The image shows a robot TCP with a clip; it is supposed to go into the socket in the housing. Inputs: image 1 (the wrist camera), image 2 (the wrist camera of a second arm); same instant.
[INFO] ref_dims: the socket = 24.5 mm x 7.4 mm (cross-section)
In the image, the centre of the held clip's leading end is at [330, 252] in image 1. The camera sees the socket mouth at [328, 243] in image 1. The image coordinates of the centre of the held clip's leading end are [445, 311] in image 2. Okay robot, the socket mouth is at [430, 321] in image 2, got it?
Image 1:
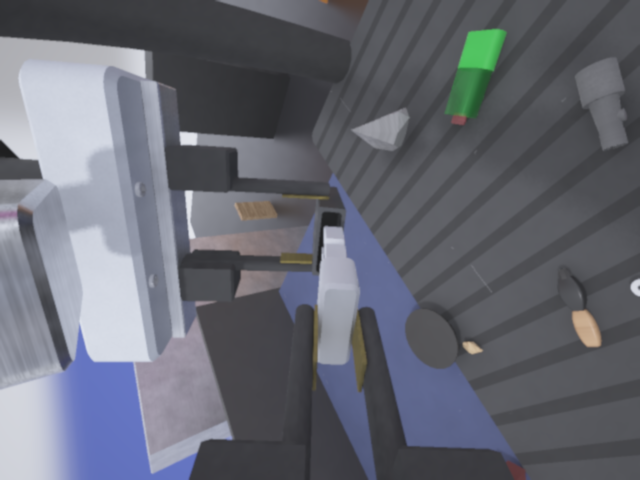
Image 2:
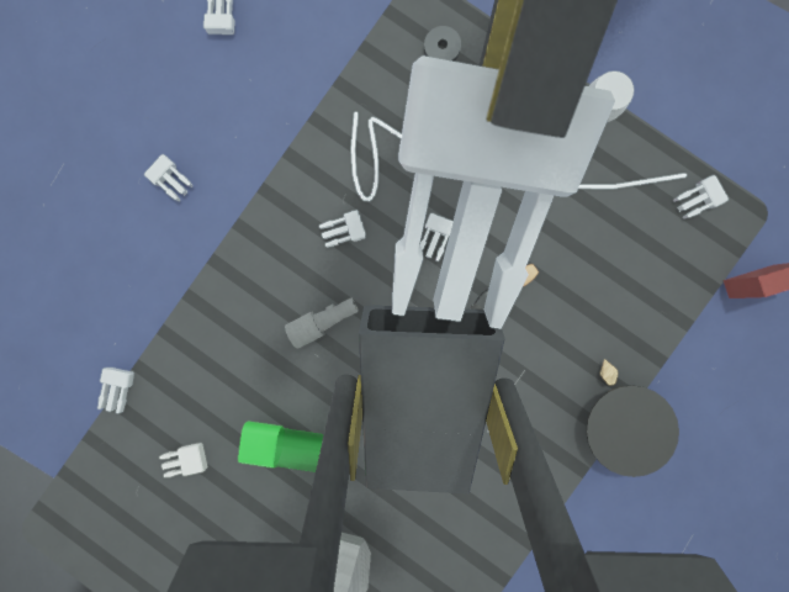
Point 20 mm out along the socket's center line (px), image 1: [330, 265]
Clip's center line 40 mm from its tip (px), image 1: [336, 329]
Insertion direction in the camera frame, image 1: [0.00, -0.35, 0.94]
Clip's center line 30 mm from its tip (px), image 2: [491, 150]
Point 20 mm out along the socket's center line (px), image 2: [438, 224]
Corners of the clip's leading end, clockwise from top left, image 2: [392, 295], [494, 309], [502, 328], [392, 313]
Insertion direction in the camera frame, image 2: [-0.01, 0.84, 0.55]
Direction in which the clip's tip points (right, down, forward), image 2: [-0.15, 0.82, 0.55]
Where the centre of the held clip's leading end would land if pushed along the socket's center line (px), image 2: [445, 318]
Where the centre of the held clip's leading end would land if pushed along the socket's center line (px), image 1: [330, 251]
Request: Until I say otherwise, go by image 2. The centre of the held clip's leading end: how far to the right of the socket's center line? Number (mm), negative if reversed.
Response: 2.8
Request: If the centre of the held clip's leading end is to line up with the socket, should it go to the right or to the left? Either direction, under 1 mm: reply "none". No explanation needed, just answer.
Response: Left
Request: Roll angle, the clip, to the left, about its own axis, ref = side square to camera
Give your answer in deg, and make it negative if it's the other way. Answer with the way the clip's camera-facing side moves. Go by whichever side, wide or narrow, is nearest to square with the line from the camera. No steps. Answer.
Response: -15
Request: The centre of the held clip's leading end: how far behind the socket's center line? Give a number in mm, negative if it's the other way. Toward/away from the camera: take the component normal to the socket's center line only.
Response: 1.5
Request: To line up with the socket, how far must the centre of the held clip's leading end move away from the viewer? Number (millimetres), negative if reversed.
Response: -1.5
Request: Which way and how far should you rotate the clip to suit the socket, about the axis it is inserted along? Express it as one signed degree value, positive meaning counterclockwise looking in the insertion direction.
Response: -2°
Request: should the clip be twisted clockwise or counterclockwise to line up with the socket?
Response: clockwise
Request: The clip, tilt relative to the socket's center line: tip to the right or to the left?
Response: Left
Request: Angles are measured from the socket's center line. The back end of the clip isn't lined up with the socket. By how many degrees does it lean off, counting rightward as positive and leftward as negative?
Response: +8°
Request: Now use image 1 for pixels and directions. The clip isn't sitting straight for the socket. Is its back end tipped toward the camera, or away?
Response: Away
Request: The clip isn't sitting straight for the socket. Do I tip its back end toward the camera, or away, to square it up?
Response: Toward
